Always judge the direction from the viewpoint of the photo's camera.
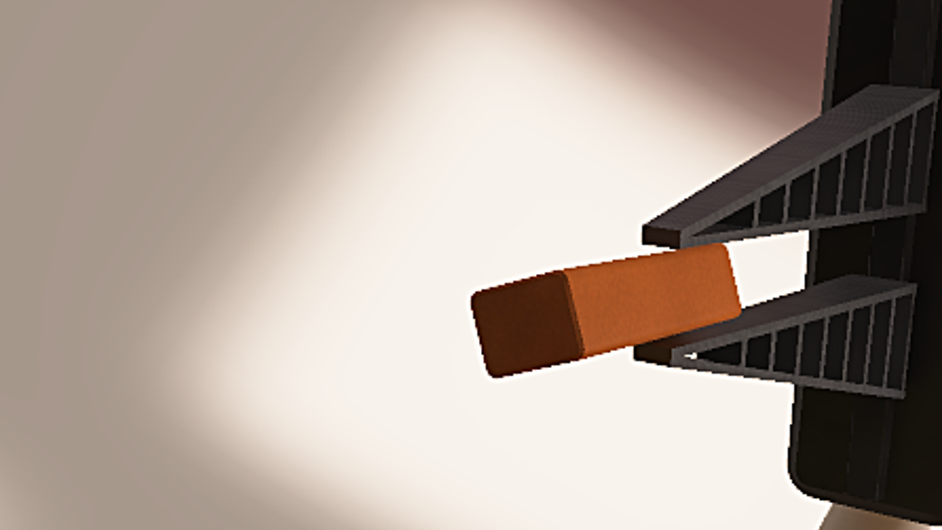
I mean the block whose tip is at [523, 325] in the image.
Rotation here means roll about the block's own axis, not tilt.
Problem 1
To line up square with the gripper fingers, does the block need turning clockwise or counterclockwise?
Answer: clockwise

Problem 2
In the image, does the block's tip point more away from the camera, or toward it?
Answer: toward
